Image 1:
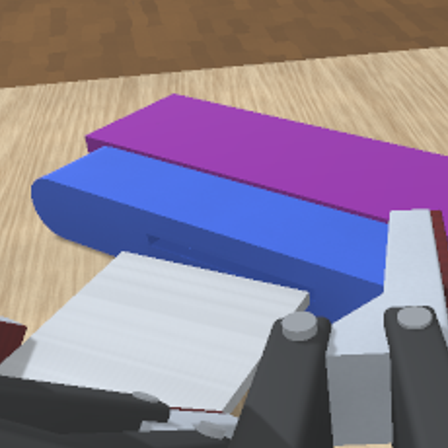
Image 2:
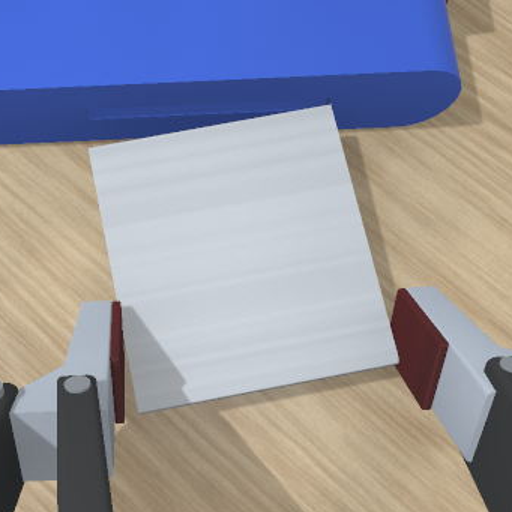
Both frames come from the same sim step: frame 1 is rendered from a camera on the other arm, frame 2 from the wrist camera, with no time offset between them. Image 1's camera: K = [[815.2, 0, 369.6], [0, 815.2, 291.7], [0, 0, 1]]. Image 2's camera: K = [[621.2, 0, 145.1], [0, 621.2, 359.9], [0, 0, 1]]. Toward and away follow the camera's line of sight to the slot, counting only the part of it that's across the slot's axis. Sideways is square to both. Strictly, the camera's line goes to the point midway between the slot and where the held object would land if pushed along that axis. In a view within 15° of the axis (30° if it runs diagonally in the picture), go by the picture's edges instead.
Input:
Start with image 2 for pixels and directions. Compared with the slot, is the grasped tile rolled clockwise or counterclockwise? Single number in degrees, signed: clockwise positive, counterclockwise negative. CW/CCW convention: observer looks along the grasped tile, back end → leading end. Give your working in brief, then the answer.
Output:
Across its leading end, its midline runs from (88, 151) to (328, 108)
Matched to the slot, that would run from (88, 151) to (328, 108)
So it's rolled about 0°
Answer: 0

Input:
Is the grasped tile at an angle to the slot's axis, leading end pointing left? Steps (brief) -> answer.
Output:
Leading end at (209, 129)
50 mm back along its center line: (254, 328)
If it were straight, that would be at (224, 328)
The difference has a component of 30.7 px right
At about 4.51 px/mm, that's 30.7 / 4.51 = 6.8 mm
Its back end leans asin(6.8 / 50) = 8° that way, so its leading end points left
Answer: yes

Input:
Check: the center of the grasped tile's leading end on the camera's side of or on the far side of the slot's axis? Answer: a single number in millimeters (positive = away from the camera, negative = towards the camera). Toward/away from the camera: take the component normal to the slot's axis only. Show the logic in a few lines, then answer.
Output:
Image 2: leading end at (209, 129), slot at (207, 108)
Image 1: leading end at (213, 275), slot at (226, 266)
Let g be the gap along the axis, d the offset away from image 2's camera, and s the offset to the right in image 2
s ≈ 0.0 mm
In image 2 it looks 4.7 mm out along the axis: 0.81 g + 0.58 d = 4.7
In image 1 it looks -0.1 mm across the axis (down is positive): 0.82 d + 0.57 s = -0.1
Solving: g = 5.9 mm, d = -0.1 mm
Answer: -0.1

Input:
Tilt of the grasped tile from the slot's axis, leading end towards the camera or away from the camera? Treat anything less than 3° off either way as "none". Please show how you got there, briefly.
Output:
If it were straight, the grasped tile would be seen about 56° from end-on
It's seen about 62° from end-on
Its back end leans 62 - 56 = 6° away from the camera, so its leading end points towards the camera
Answer: towards
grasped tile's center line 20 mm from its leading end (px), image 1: (173, 320)
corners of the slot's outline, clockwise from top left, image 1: (146, 233), (314, 289), (315, 302), (149, 245)
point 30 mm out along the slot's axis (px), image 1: (152, 322)
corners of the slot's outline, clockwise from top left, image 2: (85, 109), (331, 97), (327, 108), (86, 119)
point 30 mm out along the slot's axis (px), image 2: (216, 221)
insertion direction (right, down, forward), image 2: [-0.04, -0.97, 0.24]
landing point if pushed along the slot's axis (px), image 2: (207, 108)
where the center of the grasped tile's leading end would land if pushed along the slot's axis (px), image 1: (226, 265)
